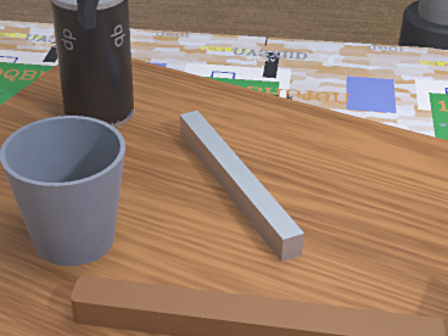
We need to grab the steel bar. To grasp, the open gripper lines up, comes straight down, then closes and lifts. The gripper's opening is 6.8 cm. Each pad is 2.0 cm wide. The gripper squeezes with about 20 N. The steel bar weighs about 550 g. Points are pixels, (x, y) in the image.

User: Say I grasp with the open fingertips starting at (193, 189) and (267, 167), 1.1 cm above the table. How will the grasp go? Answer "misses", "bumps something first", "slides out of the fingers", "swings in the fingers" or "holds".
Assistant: holds
